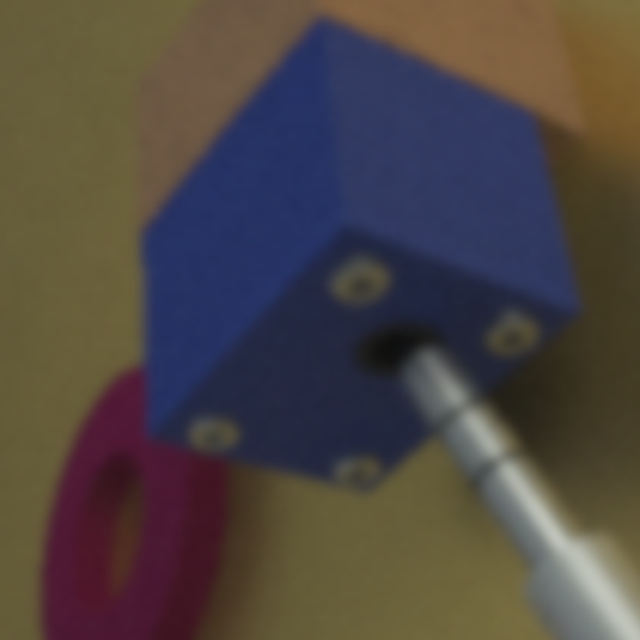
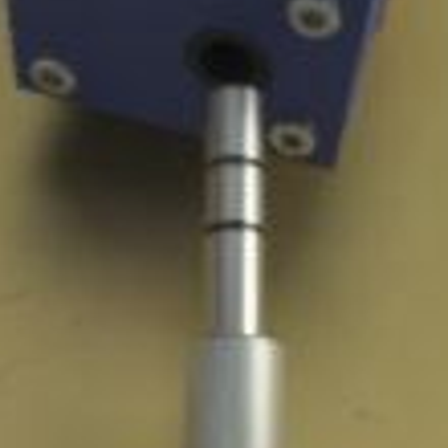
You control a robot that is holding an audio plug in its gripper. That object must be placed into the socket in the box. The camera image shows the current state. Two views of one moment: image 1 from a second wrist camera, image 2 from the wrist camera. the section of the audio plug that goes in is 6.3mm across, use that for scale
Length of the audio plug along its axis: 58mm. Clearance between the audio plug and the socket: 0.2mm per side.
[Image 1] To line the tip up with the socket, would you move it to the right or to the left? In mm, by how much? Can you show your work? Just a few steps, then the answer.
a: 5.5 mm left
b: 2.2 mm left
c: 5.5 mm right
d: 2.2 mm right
Tip at [422, 364], socket at [399, 349]
Gap along the axis ≈ 2.5 mm
Pushed straight in, it lands at [419, 345]
Its miss has a component of 20.5 px to the right
Scale that way ≈ 9.27 px/mm
Offset = 20.5 / 9.27 = 2.2 mm
Answer: b
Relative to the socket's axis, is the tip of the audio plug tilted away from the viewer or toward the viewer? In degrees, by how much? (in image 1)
Away, 2 degrees
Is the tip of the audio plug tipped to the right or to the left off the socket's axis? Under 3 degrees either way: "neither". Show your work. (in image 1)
Tip at [422, 364]
30 mm back along its center line: [569, 571]
If it were straight, that would be at [465, 613]
The difference has a component of 110.5 px to the right
At about 10.26 px/mm, that's 110.5 / 10.26 = 10.8 mm
Its tail end leans asin(10.8 / 30) = 21° that way, so its tip points to the left
Answer: Left
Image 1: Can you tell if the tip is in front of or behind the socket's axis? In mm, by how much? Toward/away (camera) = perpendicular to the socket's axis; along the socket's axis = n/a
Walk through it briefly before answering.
Image 1: tip at [422, 364], socket at [399, 349]
Image 2: tip at [235, 91], socket at [228, 62]
Let g be the gap along the axis, d the offset away from image 1's camera, and s the offset to the right in image 1
s ≈ 2.2 mm
In image 1 it looks 1.9 mm out along the axis: 0.81 g + 0.59 d = 1.9
In image 2 it looks 1.8 mm across the axis (right is positive): -0.62 d + 0.78 s = 1.8
Solving: g = 2.4 mm, d = -0.1 mm
Answer: In front, 0.1 mm
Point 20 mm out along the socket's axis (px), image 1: [424, 508]
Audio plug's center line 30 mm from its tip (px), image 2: [234, 349]
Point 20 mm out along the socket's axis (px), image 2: [178, 202]
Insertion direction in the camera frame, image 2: [0.26, -0.86, 0.43]
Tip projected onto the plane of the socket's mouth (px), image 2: [240, 75]
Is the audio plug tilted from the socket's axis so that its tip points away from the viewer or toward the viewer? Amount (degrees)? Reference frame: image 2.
Toward, 12 degrees
